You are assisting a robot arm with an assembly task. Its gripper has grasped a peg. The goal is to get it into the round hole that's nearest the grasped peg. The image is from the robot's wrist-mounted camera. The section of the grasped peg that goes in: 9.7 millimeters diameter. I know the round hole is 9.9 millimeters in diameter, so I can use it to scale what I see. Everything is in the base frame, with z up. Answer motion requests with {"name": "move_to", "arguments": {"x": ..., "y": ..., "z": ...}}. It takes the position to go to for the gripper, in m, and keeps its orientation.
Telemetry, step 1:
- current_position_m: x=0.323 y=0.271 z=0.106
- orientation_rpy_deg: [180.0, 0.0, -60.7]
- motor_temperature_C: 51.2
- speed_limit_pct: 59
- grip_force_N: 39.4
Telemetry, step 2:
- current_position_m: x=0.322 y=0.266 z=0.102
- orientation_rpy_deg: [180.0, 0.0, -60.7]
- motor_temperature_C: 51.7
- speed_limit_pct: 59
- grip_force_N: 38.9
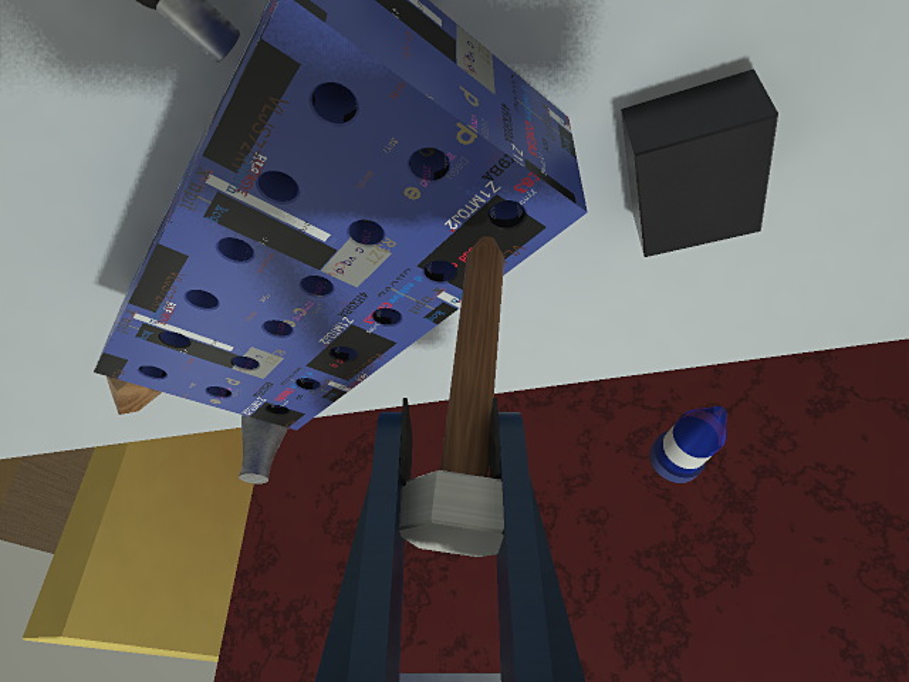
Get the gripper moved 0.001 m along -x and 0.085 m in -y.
{"name": "move_to", "arguments": {"x": 0.321, "y": 0.181, "z": 0.102}}

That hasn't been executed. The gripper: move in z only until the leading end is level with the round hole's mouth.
{"name": "move_to", "arguments": {"x": 0.322, "y": 0.266, "z": 0.093}}
